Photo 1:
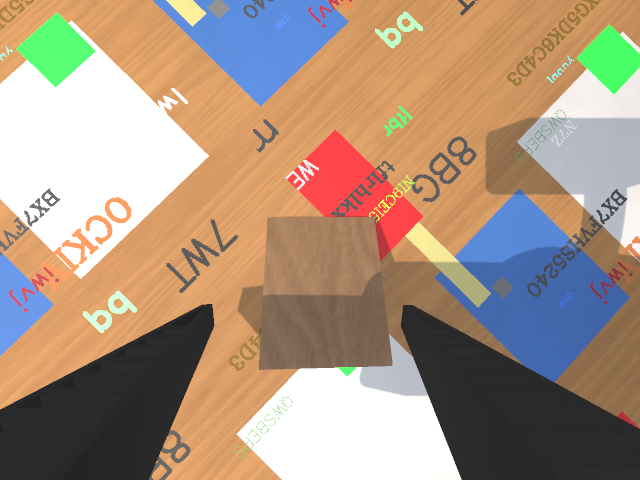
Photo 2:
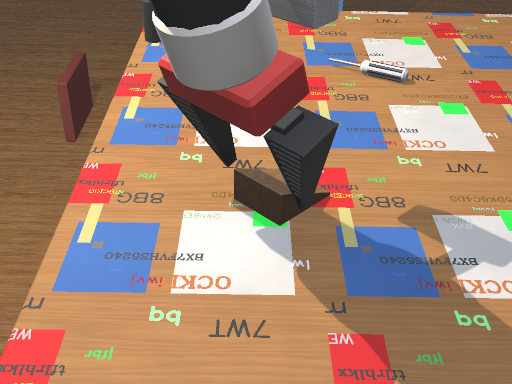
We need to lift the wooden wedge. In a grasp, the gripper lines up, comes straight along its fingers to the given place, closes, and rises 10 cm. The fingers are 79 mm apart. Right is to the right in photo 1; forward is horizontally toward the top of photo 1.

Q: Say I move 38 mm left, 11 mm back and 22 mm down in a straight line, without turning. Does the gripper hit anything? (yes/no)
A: yes
